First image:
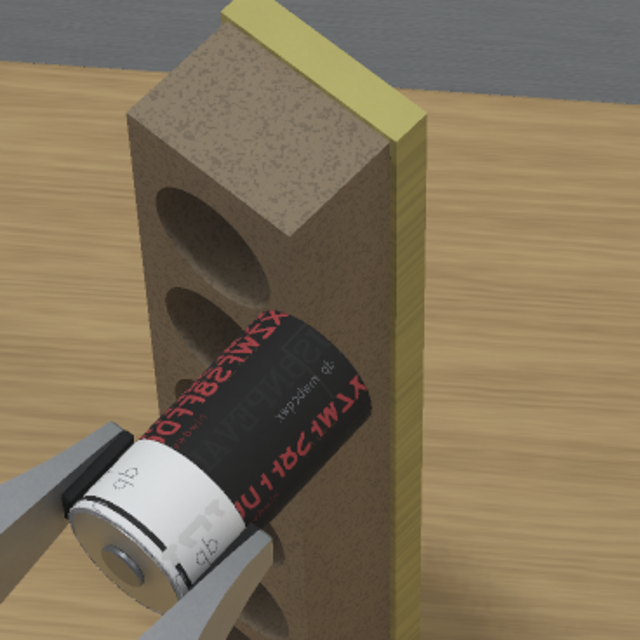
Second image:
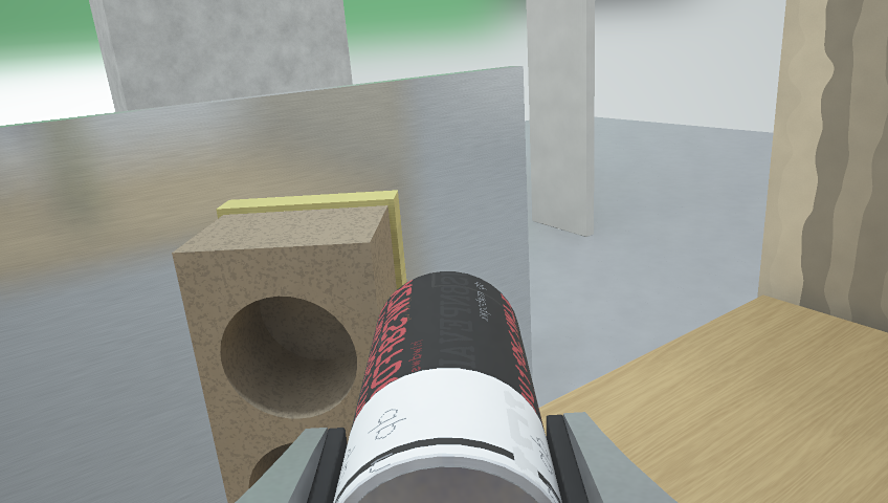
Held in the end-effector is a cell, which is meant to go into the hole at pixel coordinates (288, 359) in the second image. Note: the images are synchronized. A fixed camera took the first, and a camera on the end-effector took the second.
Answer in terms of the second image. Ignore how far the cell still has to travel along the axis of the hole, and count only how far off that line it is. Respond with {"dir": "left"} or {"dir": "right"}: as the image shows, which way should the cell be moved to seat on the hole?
{"dir": "left"}
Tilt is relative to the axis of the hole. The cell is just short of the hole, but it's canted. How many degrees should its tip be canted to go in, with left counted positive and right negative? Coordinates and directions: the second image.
-2°
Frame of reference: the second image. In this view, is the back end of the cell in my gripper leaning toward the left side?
No
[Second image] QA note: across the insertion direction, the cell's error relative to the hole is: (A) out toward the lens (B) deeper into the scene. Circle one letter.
A
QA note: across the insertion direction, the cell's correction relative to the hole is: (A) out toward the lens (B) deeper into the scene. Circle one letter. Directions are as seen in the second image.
B
